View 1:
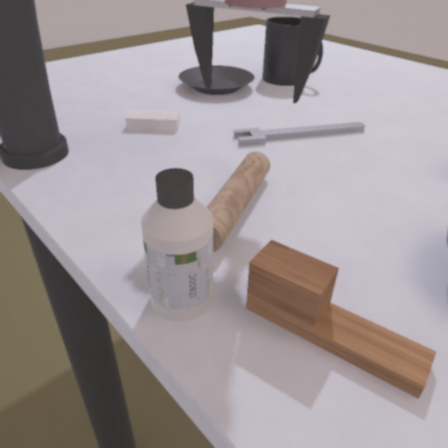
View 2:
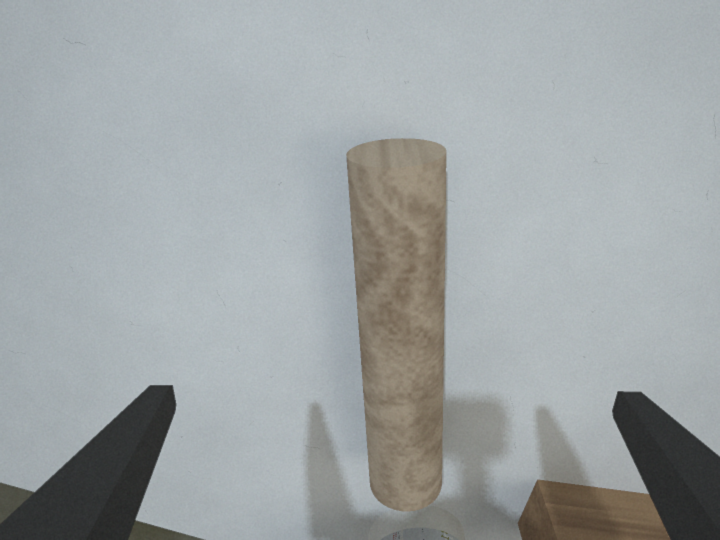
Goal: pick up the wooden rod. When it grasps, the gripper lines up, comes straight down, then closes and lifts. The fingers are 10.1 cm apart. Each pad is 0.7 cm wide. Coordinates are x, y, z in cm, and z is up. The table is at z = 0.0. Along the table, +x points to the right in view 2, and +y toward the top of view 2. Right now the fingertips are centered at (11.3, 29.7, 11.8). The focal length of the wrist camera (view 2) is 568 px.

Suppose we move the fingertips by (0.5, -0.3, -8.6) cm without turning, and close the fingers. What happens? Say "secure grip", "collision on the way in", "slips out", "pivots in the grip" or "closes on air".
slips out

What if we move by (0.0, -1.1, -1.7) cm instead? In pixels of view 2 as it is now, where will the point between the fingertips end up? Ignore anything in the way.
(390, 384)

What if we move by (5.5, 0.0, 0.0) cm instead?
(636, 399)

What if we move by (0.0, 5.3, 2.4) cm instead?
(411, 232)
